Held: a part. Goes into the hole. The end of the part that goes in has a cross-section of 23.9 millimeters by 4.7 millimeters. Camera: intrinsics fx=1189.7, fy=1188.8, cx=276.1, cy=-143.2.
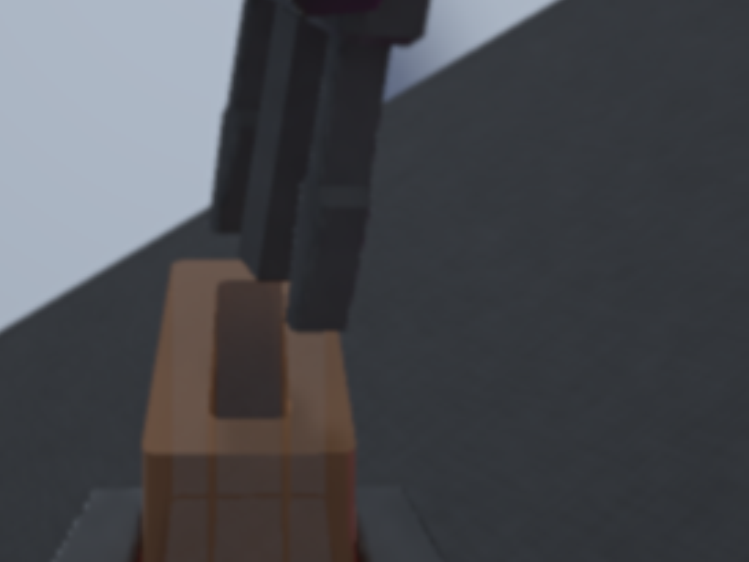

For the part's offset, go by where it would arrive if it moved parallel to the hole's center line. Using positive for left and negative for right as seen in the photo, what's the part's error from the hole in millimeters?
-1.8 mm
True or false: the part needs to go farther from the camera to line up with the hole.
False
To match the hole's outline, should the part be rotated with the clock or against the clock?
with
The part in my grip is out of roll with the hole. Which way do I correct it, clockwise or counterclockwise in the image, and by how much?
Clockwise, by 21°.
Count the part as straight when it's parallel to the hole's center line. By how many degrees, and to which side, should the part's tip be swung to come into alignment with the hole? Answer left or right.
9 degrees, right
